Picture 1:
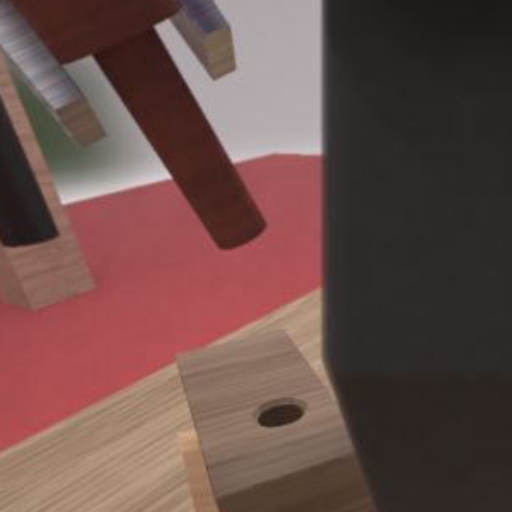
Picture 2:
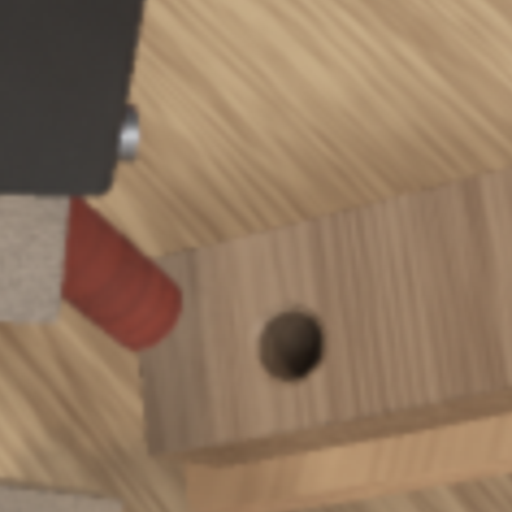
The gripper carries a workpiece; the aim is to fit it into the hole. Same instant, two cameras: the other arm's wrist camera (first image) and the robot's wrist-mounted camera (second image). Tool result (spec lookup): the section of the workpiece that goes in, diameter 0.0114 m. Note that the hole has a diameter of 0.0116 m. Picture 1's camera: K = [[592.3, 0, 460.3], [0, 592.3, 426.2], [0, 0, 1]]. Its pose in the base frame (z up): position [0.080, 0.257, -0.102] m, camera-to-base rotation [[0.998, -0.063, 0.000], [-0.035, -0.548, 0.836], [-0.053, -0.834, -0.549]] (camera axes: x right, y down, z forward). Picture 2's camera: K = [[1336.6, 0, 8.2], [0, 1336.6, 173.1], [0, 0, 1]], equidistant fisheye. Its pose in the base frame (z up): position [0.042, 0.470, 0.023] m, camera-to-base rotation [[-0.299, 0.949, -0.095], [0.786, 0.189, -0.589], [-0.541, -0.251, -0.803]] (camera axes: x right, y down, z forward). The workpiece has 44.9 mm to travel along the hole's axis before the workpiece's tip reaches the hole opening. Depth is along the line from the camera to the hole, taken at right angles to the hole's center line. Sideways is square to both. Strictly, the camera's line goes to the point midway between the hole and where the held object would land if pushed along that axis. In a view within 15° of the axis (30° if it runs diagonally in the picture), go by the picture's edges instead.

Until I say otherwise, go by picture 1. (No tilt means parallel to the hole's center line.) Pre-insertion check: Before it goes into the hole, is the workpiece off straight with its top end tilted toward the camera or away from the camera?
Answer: Its top end is tilted 6° toward the camera.

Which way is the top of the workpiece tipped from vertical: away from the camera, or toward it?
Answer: toward

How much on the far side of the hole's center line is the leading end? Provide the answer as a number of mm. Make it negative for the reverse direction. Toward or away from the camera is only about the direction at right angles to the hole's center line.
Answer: -3.0

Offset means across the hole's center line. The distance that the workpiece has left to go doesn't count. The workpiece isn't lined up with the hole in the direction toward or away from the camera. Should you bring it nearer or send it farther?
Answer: Farther

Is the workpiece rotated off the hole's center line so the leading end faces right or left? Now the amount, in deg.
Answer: Right, 18°

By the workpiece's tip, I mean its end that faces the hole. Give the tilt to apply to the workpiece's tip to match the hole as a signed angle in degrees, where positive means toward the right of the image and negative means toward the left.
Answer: -18°

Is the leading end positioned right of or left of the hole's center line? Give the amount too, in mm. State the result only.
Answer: Right, 1.7 mm
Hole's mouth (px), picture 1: (279, 411)
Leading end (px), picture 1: (242, 234)
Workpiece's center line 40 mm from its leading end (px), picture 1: (108, 16)
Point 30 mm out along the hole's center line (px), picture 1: (250, 299)
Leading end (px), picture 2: (146, 312)
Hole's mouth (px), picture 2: (287, 344)
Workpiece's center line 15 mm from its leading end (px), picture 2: (84, 259)
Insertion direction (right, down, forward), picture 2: [0.54, 0.25, 0.80]
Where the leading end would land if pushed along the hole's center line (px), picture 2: (270, 356)
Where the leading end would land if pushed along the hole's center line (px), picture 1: (288, 416)
